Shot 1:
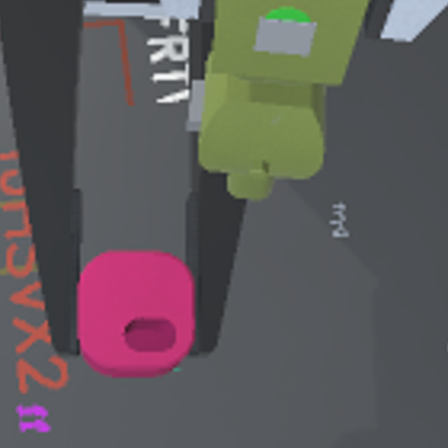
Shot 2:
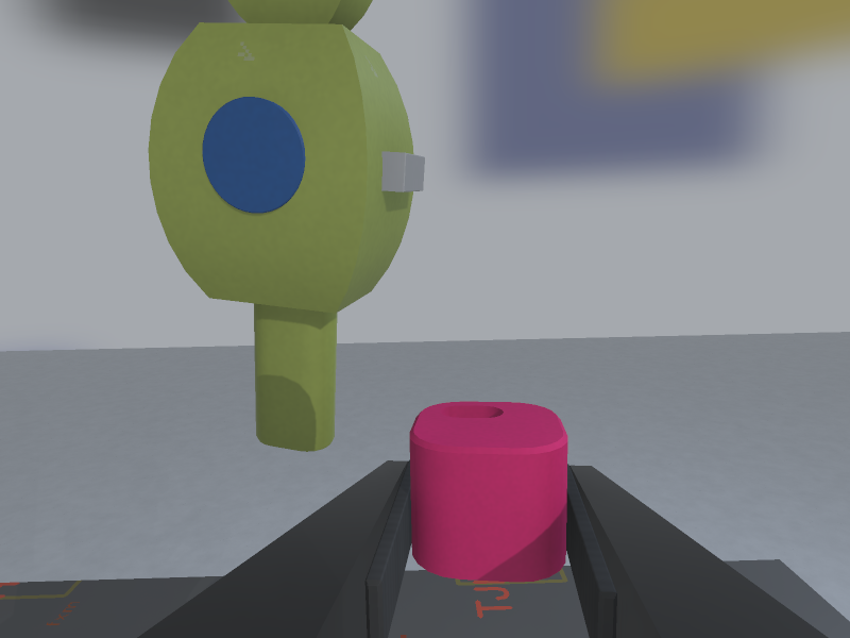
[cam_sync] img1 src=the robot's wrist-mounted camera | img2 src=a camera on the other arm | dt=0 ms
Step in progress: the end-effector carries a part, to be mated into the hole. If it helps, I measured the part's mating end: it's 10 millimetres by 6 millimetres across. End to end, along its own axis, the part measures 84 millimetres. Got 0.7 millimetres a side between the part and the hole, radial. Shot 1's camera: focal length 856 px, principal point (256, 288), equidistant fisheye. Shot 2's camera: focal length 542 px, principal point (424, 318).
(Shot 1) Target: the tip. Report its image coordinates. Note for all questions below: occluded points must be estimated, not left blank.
(249, 187)
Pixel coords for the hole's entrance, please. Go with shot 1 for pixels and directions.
(150, 334)
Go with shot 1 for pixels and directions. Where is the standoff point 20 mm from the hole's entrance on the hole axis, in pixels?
(156, 320)
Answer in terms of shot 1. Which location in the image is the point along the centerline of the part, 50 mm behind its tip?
(272, 61)
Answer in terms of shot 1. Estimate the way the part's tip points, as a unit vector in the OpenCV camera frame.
[-0.09, 0.31, 0.95]
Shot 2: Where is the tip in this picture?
(295, 438)
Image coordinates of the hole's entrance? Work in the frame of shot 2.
(471, 411)
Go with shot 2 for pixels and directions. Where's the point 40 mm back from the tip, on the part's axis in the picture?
(296, 100)
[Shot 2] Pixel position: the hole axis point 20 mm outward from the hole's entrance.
(470, 301)
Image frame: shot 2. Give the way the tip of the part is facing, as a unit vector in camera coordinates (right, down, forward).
[-0.06, 0.96, 0.26]
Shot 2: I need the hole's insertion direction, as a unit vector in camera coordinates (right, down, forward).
[0.02, 0.99, 0.12]
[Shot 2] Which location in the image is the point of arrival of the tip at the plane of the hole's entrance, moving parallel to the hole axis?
(297, 482)
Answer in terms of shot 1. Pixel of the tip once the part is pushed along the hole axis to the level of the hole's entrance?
(244, 195)
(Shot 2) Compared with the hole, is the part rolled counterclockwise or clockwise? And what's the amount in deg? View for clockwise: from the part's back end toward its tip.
clockwise, 6°
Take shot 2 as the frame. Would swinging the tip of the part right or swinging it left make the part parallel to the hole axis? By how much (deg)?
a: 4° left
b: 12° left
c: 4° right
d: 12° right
c
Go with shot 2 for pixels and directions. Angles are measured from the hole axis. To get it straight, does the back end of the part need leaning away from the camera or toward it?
Away from the camera
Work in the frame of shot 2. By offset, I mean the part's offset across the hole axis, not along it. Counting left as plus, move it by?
-26 mm
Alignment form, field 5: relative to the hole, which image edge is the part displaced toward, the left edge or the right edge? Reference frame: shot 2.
Left edge
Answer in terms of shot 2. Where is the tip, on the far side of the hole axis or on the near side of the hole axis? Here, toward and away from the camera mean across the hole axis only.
near side
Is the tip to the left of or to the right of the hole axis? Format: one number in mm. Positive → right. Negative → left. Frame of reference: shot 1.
21
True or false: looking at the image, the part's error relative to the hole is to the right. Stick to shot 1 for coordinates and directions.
True
